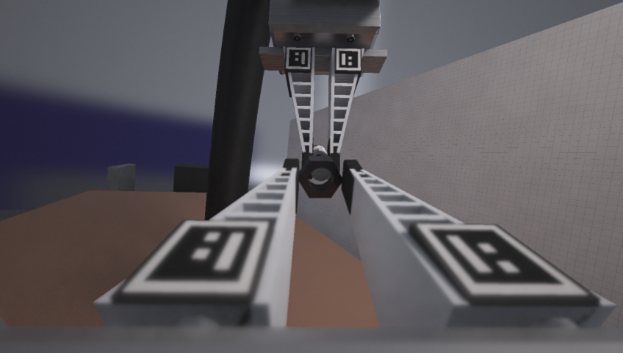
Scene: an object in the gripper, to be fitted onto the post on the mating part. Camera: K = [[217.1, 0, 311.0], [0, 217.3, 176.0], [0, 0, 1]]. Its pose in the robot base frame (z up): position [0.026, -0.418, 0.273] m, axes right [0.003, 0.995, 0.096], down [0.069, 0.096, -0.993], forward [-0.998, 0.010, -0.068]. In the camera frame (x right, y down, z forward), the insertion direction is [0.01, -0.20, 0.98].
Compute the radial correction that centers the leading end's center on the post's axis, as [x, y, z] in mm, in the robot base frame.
[0.0, 1.5, 0.3]
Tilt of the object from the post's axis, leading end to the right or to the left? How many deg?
Left, 4.5°
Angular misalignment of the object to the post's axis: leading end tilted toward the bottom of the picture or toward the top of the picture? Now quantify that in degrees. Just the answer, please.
Up, 7.9°
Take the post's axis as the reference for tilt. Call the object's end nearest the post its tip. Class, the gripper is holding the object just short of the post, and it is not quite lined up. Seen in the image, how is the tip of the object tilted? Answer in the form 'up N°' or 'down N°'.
up 7.9°
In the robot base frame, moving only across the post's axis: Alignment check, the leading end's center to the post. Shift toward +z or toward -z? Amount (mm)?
+z, 0.3 mm
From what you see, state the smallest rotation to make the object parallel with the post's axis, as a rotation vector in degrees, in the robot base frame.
[-1, -7, -5]
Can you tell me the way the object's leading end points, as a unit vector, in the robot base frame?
[-0.96, -0.09, 0.26]
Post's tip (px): (321, 171)
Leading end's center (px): (318, 173)
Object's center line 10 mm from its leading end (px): (321, 180)
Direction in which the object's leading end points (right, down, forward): [-0.07, -0.34, 0.94]
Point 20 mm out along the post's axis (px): (322, 179)
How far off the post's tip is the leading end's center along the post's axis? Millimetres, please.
Unclear from nearly end-on: roughly 1 to 15 mm. A side view would settle it.
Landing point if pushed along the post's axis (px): (318, 171)
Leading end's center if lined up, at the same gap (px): (321, 173)
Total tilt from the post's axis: 9.1°
